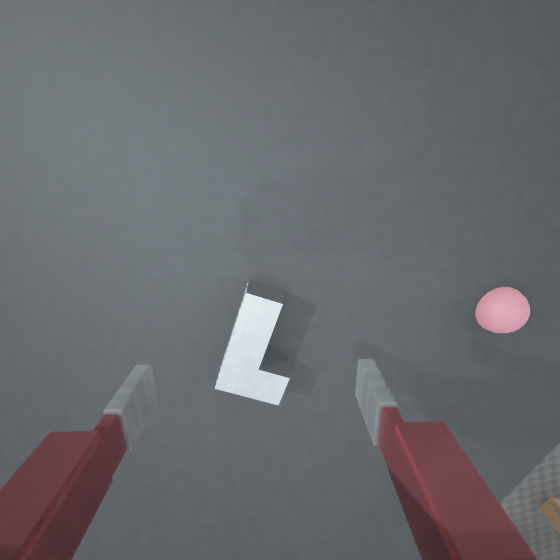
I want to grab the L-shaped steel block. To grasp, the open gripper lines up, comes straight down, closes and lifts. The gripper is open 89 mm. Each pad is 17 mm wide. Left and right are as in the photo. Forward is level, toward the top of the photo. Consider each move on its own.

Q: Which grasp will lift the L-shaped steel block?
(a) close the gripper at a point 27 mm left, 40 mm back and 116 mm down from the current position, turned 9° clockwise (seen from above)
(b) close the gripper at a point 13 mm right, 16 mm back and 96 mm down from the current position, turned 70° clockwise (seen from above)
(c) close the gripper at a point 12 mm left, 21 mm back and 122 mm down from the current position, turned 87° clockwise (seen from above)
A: (a)

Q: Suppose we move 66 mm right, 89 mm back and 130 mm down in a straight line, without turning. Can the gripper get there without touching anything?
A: No

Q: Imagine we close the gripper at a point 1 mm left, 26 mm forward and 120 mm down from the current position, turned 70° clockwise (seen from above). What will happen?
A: A finger hits the L-shaped steel block on the way in.

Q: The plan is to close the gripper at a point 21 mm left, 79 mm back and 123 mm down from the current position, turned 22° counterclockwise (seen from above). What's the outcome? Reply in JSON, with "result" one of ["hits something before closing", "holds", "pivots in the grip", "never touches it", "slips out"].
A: {"result": "holds"}

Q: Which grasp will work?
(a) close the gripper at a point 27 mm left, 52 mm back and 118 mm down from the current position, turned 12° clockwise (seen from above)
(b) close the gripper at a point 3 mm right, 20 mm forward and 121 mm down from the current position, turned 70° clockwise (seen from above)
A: (a)
